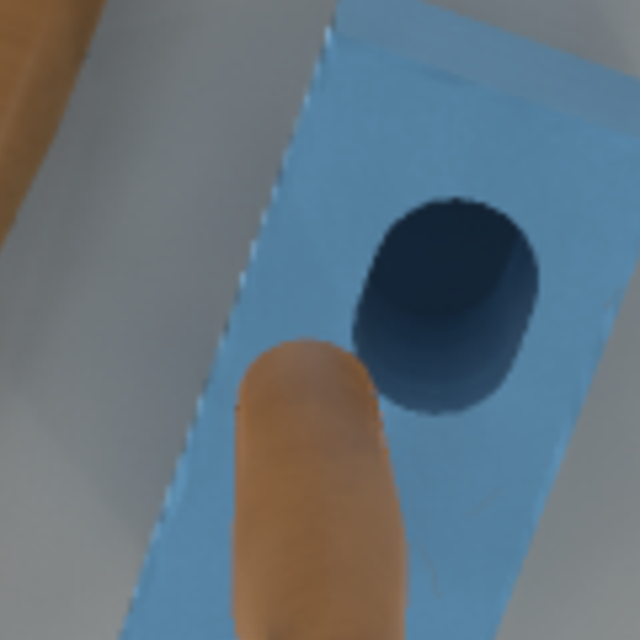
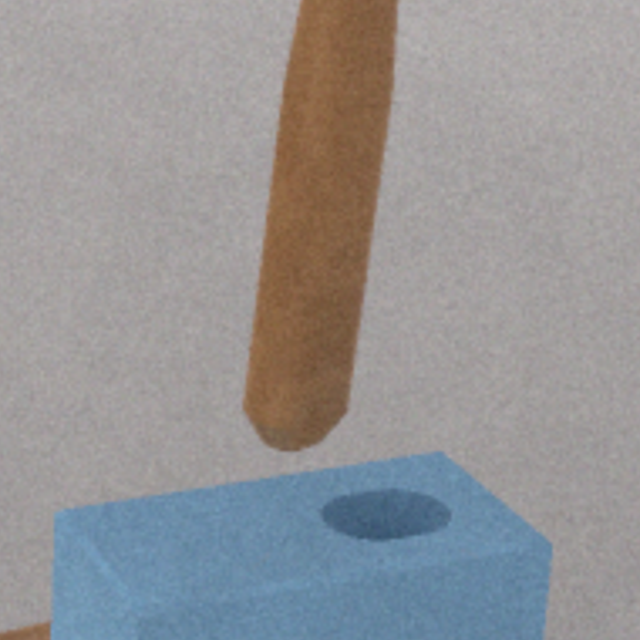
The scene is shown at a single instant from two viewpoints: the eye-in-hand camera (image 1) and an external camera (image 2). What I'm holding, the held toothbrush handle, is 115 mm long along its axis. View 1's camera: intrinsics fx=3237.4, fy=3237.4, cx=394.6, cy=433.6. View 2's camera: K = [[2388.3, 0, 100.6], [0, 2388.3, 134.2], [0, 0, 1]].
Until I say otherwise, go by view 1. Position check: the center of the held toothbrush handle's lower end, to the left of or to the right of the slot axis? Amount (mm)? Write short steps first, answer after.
Leading end at (305, 426), slot at (445, 307)
Gap along the axis ≈ 8.4 mm
Pushed straight in, it lands at (310, 399)
Its miss has a component of 135.4 px to the left
Scale that way ≈ 13.76 px/mm
Offset = 135.4 / 13.76 = 9.8 mm
Answer: 9.8 mm left

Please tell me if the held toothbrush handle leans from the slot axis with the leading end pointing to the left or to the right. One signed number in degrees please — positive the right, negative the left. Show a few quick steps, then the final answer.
Leading end at (305, 426)
50 mm back along its center line: (322, 606)
If it were straight, that would be at (271, 637)
The difference has a component of 51.2 px to the right
At about 18.06 px/mm, that's 51.2 / 18.06 = 2.8 mm
Its back end leans asin(2.8 / 50) = 3° that way, so its leading end points to the left
Answer: -3

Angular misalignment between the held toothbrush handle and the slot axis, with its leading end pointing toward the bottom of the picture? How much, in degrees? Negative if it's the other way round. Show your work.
Leading end at (305, 426)
50 mm back along its center line: (322, 606)
If it were straight, that would be at (271, 637)
The difference has a component of 31.3 px toward the top of the picture
At about 17.31 px/mm, that's 31.3 / 17.31 = 1.8 mm
Its back end leans asin(1.8 / 50) = 2° that way, so its leading end points toward the bottom of the picture
Answer: +2

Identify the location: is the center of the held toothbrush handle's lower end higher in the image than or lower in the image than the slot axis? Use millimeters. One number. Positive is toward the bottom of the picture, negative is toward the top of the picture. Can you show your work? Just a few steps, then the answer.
Leading end at (305, 426), slot at (445, 307)
Gap along the axis ≈ 8.4 mm
Pushed straight in, it lands at (310, 399)
Its miss has a component of 92.1 px toward the bottom of the picture
Scale that way ≈ 13.45 px/mm
Offset = 92.1 / 13.45 = 6.8 mm
Answer: +6.8

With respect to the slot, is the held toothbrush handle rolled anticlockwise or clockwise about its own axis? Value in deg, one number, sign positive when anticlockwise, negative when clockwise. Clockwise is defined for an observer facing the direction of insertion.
+19

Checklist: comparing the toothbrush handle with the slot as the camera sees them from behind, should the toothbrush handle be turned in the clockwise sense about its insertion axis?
Yes
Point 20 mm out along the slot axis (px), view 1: (446, 367)
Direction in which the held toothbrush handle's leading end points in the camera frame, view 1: [-0.05, -0.20, 0.98]
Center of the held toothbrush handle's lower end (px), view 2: (291, 437)
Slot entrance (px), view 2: (385, 514)
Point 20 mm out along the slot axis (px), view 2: (397, 361)
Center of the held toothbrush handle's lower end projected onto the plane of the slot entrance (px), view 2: (287, 500)

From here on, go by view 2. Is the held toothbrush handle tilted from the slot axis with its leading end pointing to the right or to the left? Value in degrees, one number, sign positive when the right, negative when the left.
-4
